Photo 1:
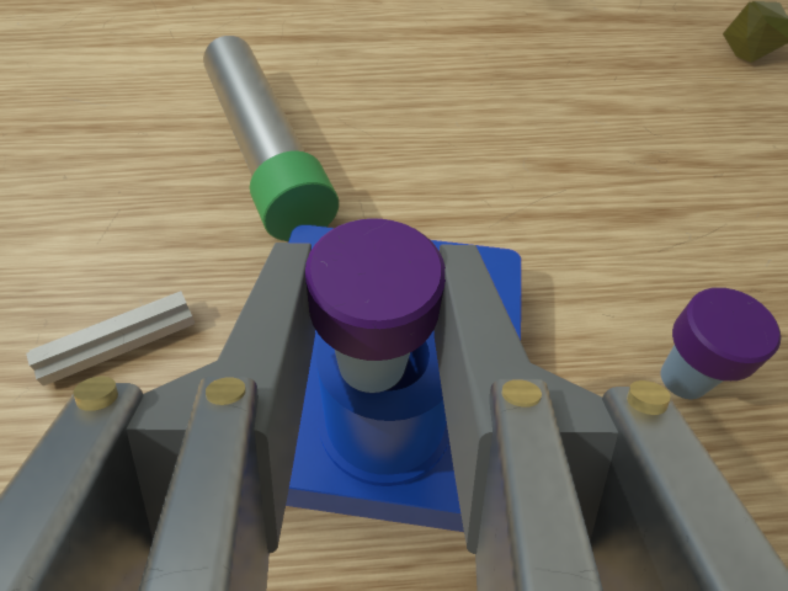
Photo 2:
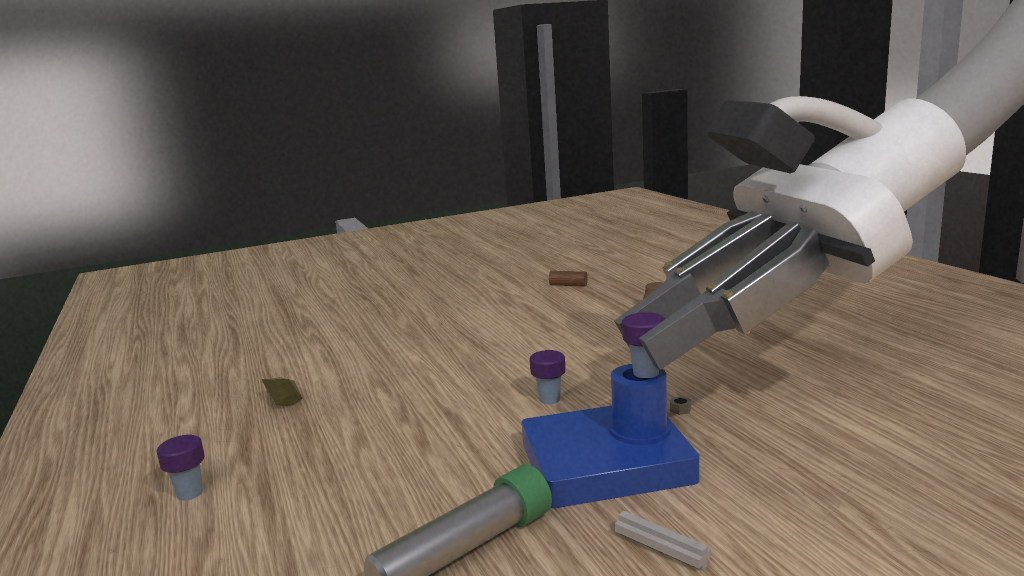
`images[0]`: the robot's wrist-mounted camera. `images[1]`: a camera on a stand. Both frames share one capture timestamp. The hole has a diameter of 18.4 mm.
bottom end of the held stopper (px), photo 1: (371,362)
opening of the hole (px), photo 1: (388,353)
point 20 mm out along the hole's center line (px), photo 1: (390,302)
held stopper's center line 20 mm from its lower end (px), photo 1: (374,310)
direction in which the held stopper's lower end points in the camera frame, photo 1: [-0.04, 0.59, 0.80]
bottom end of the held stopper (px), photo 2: (646,373)
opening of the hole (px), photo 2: (638,374)
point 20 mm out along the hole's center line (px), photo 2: (637,342)
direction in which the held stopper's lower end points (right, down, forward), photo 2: [0.10, 0.95, 0.29]
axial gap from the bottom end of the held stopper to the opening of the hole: 1.6 mm
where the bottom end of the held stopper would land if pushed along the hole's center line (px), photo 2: (646,375)
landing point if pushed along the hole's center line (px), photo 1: (371,366)

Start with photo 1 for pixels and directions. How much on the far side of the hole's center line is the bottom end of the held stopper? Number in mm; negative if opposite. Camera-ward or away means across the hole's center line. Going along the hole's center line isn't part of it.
-3.3

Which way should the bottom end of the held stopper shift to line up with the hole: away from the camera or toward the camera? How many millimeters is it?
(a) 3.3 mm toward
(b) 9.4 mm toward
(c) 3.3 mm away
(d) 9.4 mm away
c

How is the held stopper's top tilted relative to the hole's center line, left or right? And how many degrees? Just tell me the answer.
1° right

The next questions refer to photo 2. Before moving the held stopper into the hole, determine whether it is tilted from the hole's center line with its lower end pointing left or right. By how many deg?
1° right

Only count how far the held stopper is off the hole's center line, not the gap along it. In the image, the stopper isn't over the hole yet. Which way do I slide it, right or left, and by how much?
Left, 4.5 mm

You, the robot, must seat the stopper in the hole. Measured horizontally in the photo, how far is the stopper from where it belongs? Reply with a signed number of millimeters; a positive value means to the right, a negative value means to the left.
+4.5 mm
